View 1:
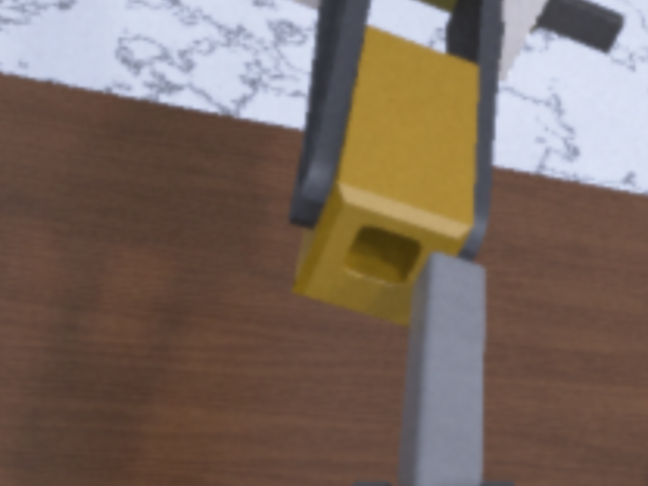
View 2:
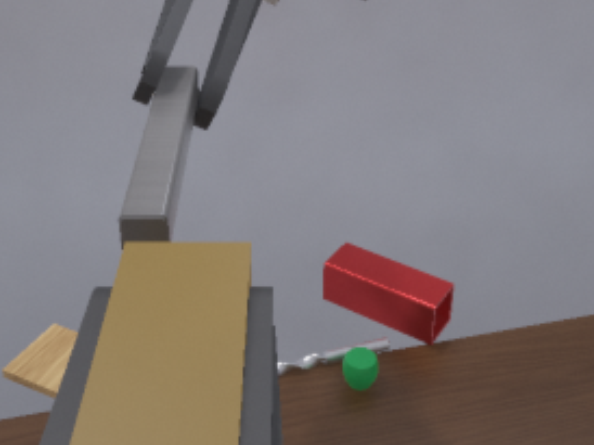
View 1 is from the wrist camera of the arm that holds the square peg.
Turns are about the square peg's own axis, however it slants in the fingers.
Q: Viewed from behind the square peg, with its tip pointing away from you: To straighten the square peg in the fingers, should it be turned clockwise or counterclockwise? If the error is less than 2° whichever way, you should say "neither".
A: counterclockwise

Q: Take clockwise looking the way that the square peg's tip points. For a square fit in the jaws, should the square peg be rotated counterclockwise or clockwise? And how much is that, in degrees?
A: counterclockwise, 25.5°
